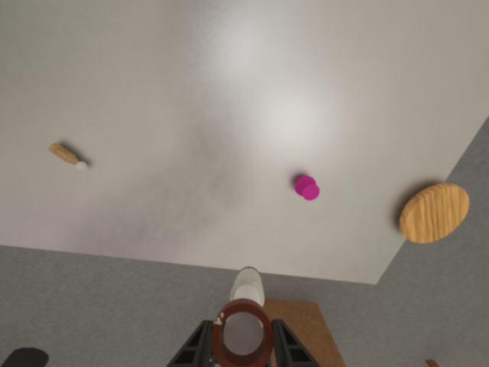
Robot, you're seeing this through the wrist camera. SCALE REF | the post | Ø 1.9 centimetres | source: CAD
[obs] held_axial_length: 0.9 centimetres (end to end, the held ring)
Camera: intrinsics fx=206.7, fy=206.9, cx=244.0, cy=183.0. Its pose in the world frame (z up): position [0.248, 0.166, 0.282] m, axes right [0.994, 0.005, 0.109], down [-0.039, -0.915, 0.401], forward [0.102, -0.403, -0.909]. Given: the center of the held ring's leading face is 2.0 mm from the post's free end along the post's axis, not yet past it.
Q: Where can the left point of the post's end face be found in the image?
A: [223, 331]

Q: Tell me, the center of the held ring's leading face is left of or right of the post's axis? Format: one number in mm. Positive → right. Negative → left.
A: -0.6

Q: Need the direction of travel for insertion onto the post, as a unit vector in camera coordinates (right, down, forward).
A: [0.04, 0.26, 0.96]

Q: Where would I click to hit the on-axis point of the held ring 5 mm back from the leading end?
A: [242, 334]

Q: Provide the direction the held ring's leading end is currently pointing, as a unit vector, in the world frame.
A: [0.08, -0.63, -0.77]

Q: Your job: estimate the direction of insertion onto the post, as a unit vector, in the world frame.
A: [0.13, -0.63, -0.77]

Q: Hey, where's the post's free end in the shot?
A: [243, 334]

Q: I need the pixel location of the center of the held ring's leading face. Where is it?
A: [242, 329]

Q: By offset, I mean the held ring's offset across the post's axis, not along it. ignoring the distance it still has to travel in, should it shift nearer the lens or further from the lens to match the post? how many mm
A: further from the lens, 2.5 mm

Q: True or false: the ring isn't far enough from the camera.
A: True

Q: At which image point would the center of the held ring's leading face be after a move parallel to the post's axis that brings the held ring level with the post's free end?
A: [242, 328]
